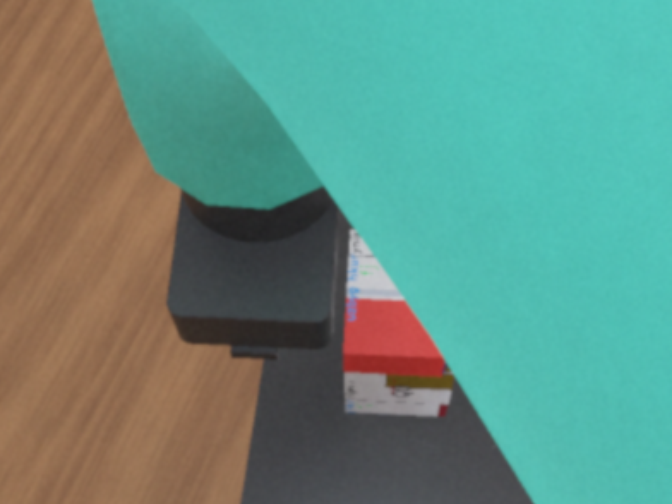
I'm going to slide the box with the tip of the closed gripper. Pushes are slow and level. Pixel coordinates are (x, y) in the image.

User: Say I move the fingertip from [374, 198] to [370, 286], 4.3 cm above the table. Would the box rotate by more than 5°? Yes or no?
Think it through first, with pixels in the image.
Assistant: In the image, it goes mostly down.
The center of mass is at [400, 327].
The push's line passes left of the center of mass.
Pushing down, left of the center of mass, turns it counterclockwise.
Answer: Yes
